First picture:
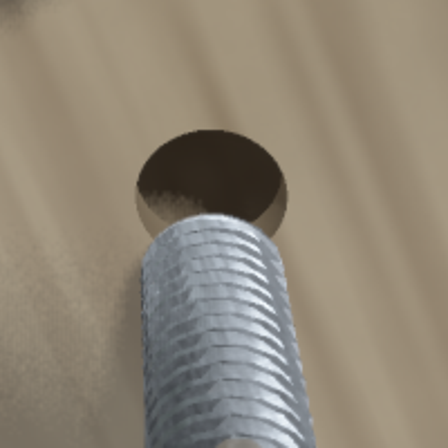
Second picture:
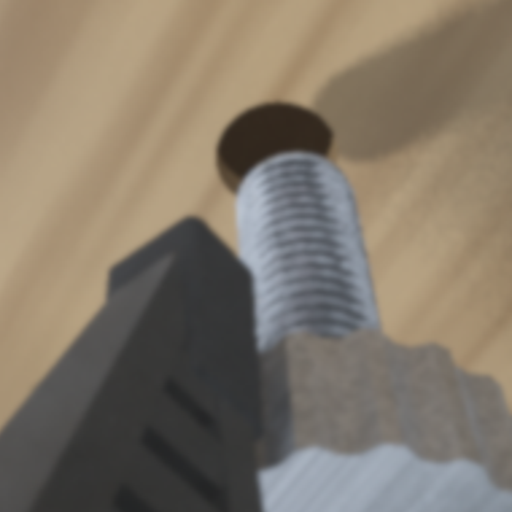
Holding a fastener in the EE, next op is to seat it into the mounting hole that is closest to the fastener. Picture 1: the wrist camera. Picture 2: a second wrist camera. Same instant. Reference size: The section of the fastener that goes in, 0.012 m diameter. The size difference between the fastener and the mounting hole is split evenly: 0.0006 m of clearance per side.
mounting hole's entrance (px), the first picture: [211, 197]
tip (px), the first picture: [211, 273]
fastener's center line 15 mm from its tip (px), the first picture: [223, 387]
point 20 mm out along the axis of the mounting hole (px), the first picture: [226, 332]
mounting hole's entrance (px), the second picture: [276, 156]
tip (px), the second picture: [295, 200]
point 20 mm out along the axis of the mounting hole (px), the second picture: [288, 262]
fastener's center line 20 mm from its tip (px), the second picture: [311, 323]
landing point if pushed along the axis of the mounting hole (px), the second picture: [289, 152]
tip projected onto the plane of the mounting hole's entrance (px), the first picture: [205, 210]
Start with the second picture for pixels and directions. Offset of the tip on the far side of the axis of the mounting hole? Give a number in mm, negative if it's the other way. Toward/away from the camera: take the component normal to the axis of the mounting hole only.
-0.3
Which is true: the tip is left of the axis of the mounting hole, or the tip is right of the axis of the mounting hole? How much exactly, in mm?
right, 1.4 mm
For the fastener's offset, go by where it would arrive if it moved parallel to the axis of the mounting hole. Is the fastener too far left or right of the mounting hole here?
right
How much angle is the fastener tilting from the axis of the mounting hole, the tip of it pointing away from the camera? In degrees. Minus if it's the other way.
0.0
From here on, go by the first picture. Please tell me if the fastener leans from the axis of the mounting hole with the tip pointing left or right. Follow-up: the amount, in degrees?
0.0 deg
